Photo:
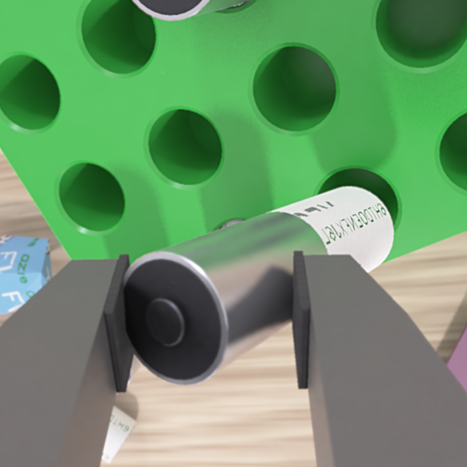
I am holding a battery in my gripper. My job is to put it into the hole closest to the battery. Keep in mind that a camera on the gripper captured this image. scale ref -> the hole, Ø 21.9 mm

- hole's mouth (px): (355, 208)
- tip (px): (351, 229)
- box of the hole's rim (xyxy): [315, 169, 398, 246]
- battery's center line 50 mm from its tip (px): (240, 284)
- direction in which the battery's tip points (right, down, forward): [0.52, -0.17, 0.84]
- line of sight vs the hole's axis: 22°
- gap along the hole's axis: 17.2 mm
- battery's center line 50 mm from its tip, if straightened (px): (313, 340)
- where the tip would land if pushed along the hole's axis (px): (360, 204)
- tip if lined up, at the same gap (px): (346, 233)
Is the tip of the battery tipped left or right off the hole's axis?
right
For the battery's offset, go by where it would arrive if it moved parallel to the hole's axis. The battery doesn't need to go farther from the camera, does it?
Yes, it does.
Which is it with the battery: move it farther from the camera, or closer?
Move it farther from the camera, 1.5 mm.
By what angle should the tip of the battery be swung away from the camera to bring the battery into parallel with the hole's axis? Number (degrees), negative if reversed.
-4
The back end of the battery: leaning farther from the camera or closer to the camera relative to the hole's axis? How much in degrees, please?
closer, 4°
